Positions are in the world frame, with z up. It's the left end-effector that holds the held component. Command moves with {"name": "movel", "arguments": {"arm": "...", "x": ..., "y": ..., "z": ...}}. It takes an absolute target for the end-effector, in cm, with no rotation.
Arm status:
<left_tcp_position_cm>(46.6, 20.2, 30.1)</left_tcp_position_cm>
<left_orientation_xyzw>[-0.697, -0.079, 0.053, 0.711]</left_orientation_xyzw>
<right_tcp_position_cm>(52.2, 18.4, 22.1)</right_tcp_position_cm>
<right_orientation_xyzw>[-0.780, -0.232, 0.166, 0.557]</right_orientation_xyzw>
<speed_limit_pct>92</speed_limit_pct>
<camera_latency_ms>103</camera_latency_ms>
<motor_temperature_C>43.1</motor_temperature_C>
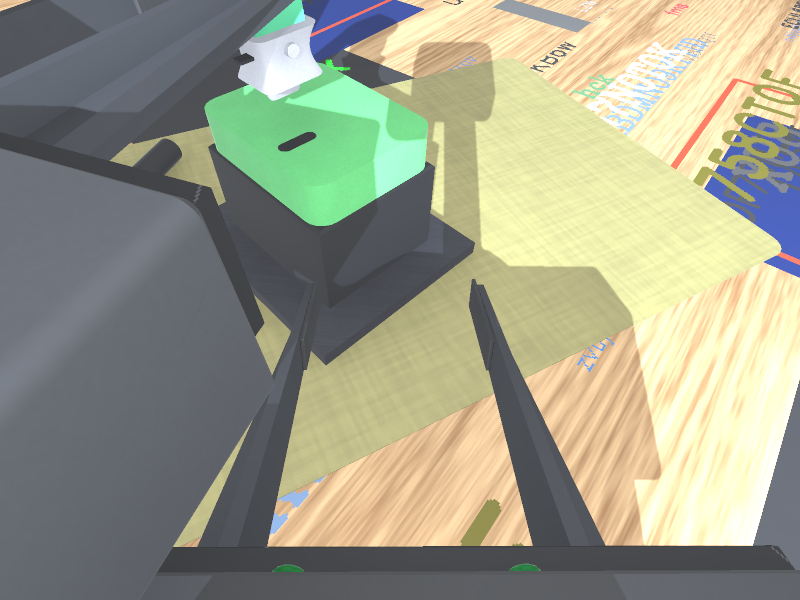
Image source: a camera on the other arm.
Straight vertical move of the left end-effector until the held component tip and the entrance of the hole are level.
{"name": "movel", "arguments": {"arm": "left", "x": 46.6, "y": 20.2, "z": 29.0}}
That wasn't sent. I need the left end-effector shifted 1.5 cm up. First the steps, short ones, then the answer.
Now at (46.6, 20.2, 30.1)
Move by (0.0, 0.0, 1.5)
x: 46.6 + 0.0 = 46.6
y: 20.2 + 0.0 = 20.2
z: 30.1 + 1.5 = 31.6
Answer: {"name": "movel", "arguments": {"arm": "left", "x": 46.6, "y": 20.2, "z": 31.6}}
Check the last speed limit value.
92%
